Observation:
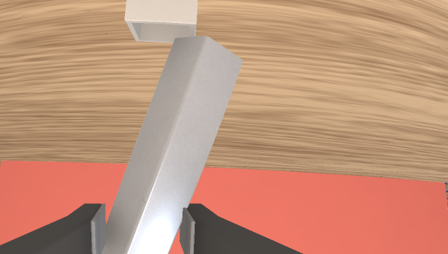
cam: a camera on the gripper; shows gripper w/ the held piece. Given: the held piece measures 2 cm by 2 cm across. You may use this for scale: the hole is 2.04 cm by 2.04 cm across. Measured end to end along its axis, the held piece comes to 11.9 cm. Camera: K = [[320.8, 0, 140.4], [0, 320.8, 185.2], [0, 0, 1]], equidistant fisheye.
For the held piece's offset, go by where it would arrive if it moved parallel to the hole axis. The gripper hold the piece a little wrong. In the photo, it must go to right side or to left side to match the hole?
Left side
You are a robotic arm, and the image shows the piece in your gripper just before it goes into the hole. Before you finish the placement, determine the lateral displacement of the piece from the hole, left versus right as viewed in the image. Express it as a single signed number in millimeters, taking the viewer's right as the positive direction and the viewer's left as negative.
+17.6 mm
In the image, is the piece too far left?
No
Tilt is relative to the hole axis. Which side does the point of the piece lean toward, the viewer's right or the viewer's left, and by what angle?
The viewer's right, 15°
